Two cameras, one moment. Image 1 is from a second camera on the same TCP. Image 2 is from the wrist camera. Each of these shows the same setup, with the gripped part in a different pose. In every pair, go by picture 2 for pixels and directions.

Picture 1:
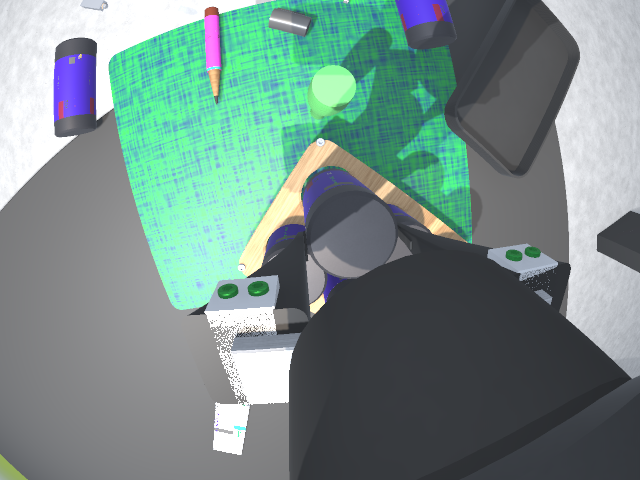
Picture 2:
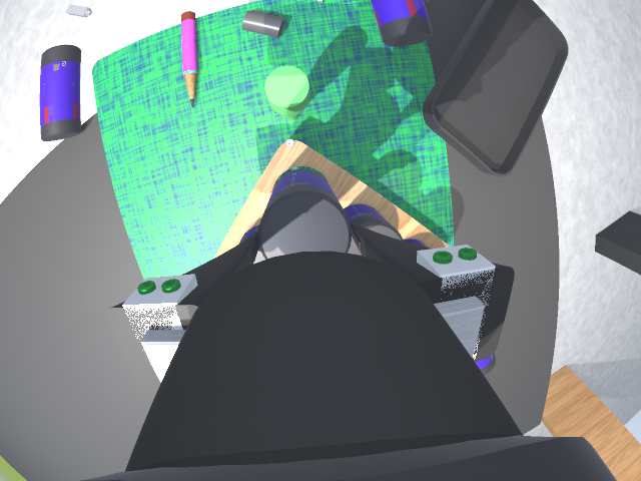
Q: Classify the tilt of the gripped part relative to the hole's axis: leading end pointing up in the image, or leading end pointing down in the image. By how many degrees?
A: up, 2°

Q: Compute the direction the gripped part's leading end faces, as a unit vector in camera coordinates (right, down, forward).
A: [-0.07, -0.34, 0.94]

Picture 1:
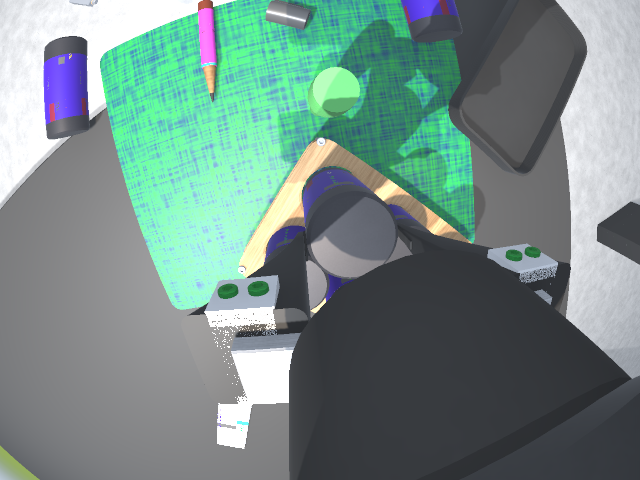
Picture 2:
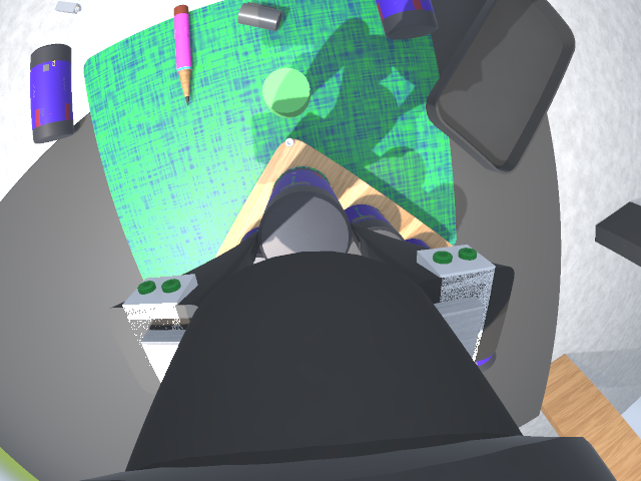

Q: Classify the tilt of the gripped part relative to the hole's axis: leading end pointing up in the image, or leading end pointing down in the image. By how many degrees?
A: 0°

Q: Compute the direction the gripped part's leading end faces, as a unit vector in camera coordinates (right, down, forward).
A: [-0.07, -0.35, 0.93]

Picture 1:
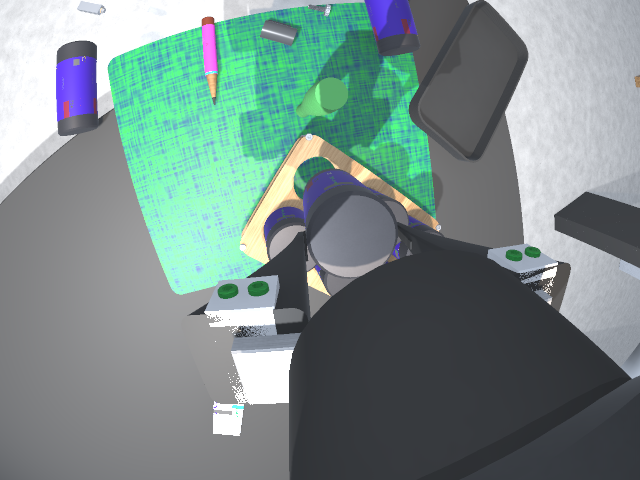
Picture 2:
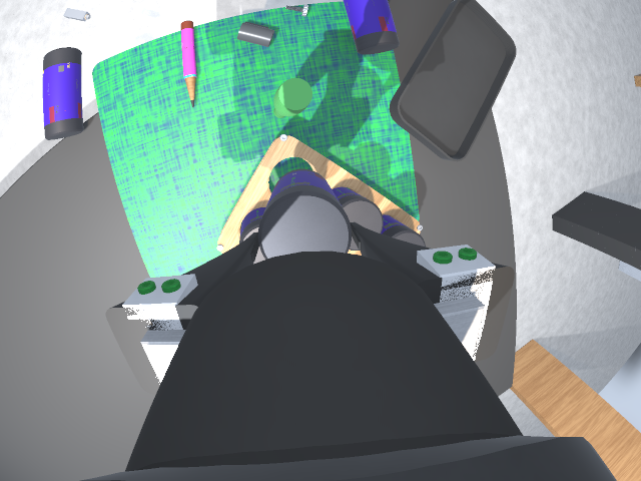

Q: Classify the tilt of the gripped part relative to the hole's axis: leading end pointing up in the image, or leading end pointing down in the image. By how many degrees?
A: up, 1°

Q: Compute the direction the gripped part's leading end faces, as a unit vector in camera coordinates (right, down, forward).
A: [-0.07, -0.34, 0.94]
